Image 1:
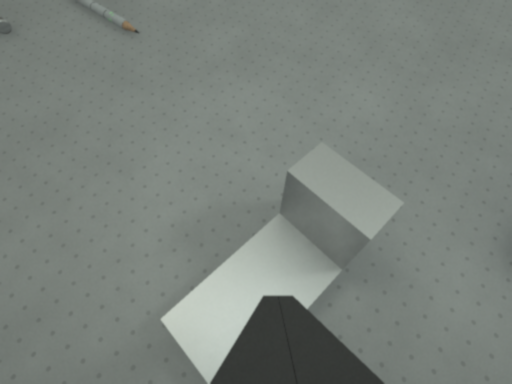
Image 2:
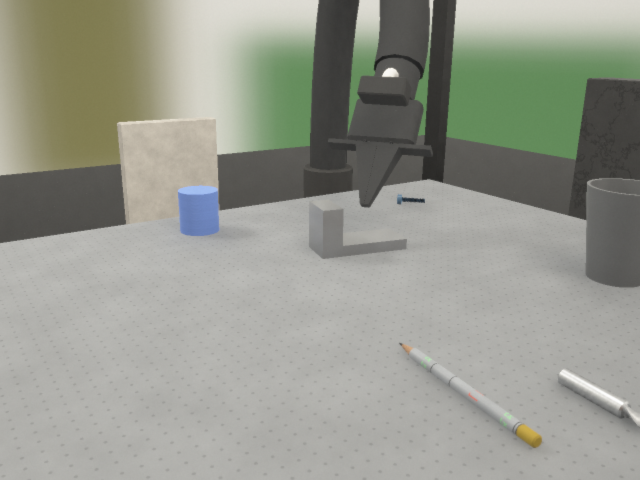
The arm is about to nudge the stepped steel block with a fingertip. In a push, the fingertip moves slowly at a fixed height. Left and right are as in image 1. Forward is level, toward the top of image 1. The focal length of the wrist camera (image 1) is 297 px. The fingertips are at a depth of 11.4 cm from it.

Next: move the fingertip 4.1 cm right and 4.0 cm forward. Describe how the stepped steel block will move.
It slides, and turns counterclockwise by about 20° (seen from above).

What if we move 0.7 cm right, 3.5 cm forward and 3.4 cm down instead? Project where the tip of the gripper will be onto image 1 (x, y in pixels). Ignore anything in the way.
(283, 247)

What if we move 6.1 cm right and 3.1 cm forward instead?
(414, 231)

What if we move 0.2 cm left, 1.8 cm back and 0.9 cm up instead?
(276, 356)

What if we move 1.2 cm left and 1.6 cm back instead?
(246, 350)

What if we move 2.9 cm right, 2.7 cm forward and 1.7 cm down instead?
(332, 251)

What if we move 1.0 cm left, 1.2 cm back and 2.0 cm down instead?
(250, 342)
